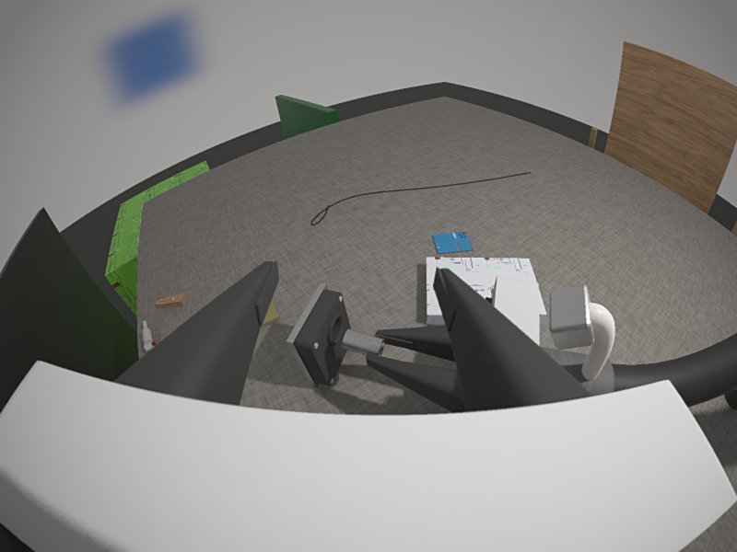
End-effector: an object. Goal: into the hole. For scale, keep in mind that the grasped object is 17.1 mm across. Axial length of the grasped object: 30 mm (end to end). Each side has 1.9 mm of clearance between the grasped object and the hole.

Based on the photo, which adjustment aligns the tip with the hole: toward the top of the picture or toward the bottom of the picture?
up

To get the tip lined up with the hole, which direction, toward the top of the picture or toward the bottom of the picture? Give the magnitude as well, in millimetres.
up, 6 mm

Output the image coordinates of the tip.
(346, 338)

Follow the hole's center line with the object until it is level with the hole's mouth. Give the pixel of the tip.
(328, 334)

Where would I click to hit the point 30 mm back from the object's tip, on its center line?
(381, 349)

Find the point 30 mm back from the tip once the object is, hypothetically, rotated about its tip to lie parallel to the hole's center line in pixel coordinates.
(381, 347)

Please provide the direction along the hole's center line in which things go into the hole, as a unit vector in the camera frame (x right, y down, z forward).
[-0.94, -0.17, 0.30]

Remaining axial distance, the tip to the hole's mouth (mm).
17 mm

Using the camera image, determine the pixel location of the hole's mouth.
(337, 329)

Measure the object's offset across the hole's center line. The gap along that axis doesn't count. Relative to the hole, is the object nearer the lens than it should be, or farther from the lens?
Nearer

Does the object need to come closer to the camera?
No.

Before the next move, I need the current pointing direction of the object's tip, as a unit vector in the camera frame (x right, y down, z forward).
[-0.93, -0.23, 0.28]

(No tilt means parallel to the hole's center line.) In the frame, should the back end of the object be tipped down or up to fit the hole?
up

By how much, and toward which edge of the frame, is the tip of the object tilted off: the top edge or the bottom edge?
3° toward the top edge
